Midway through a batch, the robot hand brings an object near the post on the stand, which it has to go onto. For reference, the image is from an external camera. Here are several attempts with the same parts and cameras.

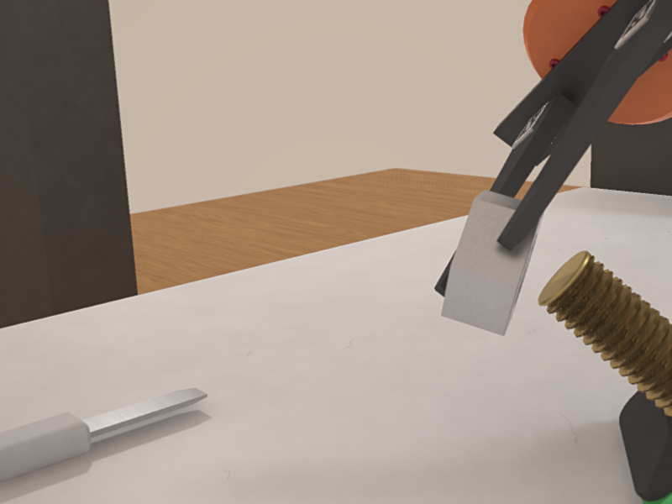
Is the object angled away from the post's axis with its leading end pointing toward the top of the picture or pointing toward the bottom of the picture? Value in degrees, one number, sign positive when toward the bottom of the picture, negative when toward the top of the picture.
-24

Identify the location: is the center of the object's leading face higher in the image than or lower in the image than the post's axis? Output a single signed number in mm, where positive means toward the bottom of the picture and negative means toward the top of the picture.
5.9
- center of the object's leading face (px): (525, 270)
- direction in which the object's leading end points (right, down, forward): [0.93, 0.29, -0.24]

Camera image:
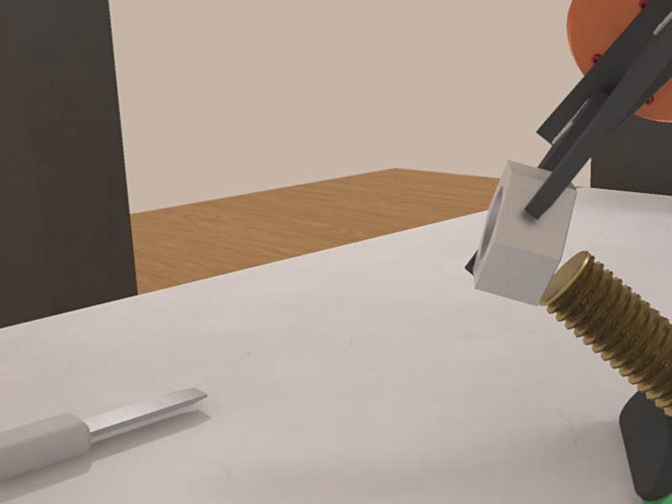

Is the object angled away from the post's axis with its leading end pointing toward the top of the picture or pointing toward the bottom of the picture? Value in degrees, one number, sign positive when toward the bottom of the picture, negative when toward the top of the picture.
-25

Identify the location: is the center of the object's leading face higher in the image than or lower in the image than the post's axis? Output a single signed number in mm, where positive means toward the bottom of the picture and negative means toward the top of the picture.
-7.0
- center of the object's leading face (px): (553, 240)
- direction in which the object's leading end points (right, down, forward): [0.96, 0.27, -0.06]

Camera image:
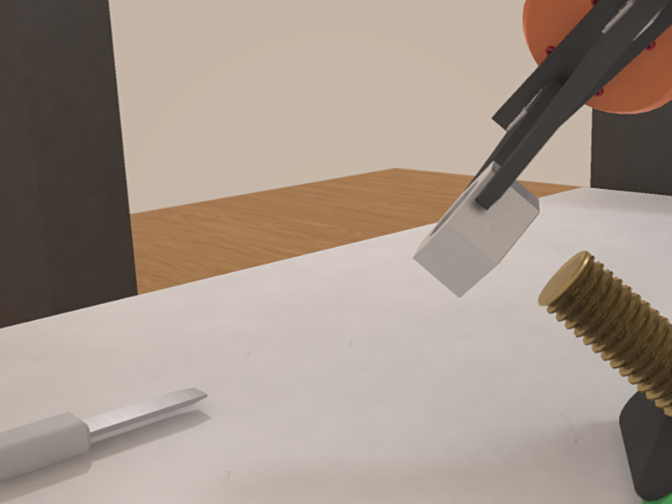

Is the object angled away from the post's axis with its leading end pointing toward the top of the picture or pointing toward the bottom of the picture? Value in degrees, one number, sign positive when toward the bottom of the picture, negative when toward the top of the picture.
0

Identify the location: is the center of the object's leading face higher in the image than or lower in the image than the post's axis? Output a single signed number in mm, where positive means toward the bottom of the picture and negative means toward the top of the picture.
5.9
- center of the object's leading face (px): (500, 248)
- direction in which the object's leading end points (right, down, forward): [0.76, 0.65, -0.01]
